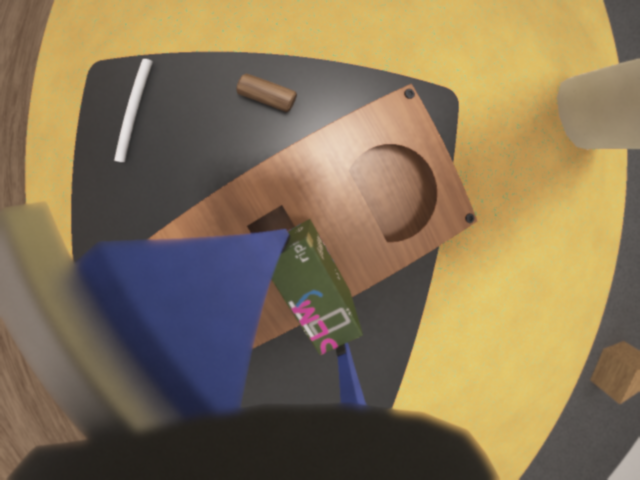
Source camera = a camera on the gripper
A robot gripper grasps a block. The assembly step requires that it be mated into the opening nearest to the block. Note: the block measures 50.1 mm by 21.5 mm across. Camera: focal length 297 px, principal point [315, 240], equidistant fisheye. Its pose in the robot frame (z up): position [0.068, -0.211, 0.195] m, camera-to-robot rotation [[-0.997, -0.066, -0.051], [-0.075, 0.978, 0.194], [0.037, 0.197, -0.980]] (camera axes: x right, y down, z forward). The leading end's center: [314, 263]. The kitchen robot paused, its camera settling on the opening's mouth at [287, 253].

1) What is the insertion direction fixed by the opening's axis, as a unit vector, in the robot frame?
[0.00, 0.00, -1.00]
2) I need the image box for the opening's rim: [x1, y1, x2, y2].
[246, 204, 327, 298]
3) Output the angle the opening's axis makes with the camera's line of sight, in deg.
14
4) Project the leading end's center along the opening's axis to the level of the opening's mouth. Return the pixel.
[314, 262]
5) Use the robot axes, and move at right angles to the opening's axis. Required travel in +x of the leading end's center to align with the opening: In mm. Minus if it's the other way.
16.8
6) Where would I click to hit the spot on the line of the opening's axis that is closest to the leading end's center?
[286, 254]
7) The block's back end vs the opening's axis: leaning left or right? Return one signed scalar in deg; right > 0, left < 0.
-2
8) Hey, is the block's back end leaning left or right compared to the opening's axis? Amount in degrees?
2° left
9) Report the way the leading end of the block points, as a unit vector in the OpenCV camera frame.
[0.00, -0.20, 0.98]
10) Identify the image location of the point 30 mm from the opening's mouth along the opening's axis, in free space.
[283, 268]
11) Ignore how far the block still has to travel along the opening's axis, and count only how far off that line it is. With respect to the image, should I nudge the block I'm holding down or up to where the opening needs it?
up
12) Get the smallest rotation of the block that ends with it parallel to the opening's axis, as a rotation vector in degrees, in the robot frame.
[0, -2, 0]
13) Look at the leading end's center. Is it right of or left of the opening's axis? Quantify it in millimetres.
16.5 mm right
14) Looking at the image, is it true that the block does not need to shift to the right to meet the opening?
Yes
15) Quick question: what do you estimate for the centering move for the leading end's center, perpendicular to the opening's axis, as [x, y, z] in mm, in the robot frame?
[16.8, -4.3, 0.0]
